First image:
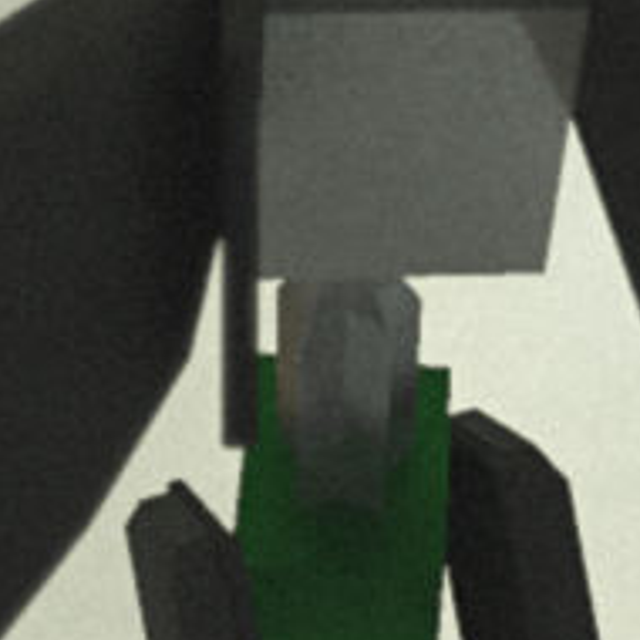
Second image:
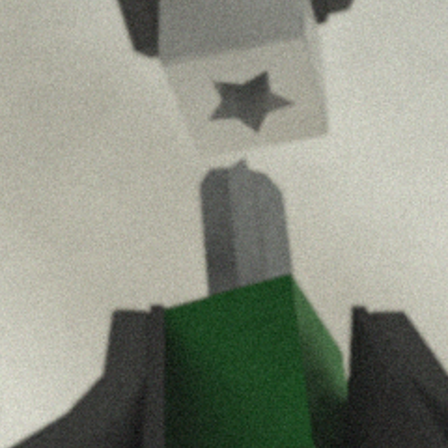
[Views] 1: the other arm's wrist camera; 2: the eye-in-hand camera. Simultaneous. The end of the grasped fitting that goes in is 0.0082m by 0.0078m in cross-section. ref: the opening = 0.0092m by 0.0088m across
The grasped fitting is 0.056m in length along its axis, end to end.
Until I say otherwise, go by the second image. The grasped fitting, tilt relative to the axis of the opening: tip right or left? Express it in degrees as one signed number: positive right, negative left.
-3
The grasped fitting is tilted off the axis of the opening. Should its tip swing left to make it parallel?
No
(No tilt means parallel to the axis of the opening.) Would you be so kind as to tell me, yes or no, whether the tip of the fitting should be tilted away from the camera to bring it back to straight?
Yes
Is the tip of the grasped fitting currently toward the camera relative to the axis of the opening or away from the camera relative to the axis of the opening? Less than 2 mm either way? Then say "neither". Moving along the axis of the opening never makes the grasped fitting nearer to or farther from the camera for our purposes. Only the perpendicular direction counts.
neither
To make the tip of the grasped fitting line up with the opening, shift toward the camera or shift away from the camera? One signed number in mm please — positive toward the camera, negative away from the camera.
+0.4
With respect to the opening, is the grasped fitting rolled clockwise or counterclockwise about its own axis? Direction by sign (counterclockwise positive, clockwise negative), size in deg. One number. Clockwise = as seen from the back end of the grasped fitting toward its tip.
+8
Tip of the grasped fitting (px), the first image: (347, 284)
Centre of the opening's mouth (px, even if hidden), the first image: (386, 169)
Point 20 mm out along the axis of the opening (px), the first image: (365, 404)
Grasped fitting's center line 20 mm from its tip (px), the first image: (344, 485)
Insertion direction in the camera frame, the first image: [0.02, -0.78, -0.62]
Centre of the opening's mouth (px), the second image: (247, 102)
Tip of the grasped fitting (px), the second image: (235, 176)
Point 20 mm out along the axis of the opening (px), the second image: (255, 263)
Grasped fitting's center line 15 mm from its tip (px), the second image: (248, 308)
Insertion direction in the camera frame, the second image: [0.00, -0.83, 0.56]
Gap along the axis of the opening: 9.3 mm
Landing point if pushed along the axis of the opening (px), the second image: (232, 105)
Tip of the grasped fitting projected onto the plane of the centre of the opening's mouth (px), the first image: (356, 169)
